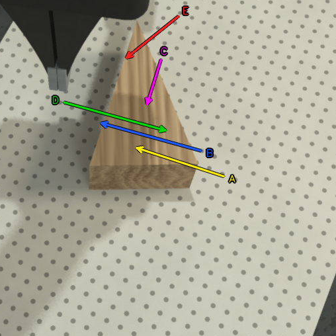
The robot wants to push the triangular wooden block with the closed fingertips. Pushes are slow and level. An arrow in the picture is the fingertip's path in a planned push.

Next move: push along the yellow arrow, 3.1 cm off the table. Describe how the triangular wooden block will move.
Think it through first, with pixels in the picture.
The push goes from [223, 176] to [137, 148].
In the picture, it goes mostly left.
The center of mass is at [139, 128]. Projected to the push's height, it's at [140, 122].
The push's line passes below the center of mass.
Pushing left, below the center of mass, turns it clockwise.
Answer: It slides, and turns clockwise by about 35° (seen from above).
